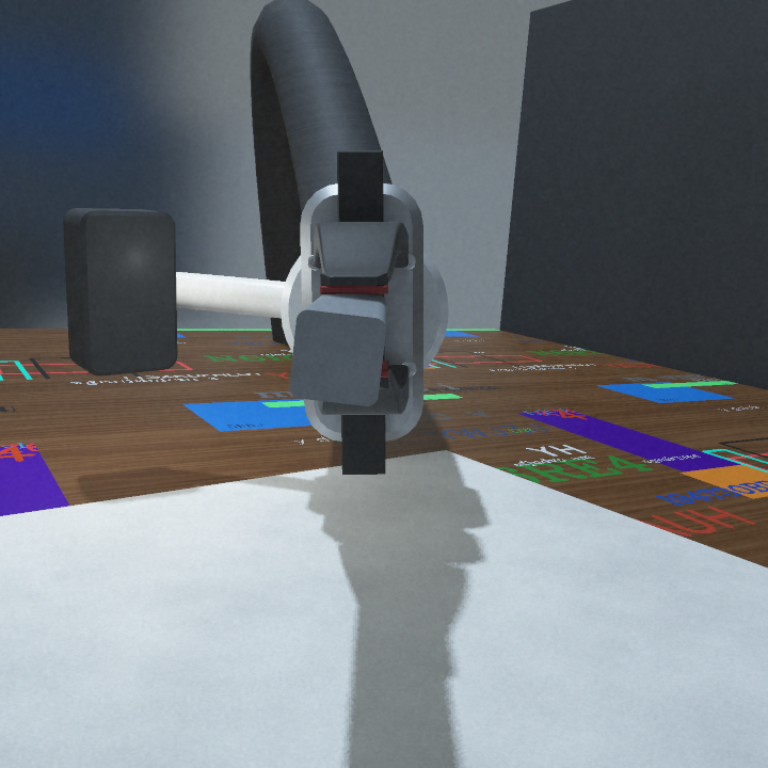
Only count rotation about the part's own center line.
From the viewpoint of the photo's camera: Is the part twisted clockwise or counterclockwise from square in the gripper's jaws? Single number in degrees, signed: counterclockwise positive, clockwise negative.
-7
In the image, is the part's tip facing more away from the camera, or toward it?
toward
